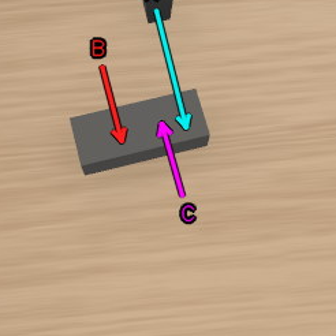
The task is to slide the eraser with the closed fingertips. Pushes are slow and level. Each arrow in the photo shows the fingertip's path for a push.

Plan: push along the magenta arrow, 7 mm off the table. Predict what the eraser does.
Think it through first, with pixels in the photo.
The push goes from (182, 195) to (161, 123).
In the photo, it goes mostly up.
The center of mass is at (139, 132).
The push's line passes right of the center of mass.
Pushing up, right of the center of mass, turns it counterclockwise.
Answer: It slides, and turns counterclockwise by about 30° (seen from above).
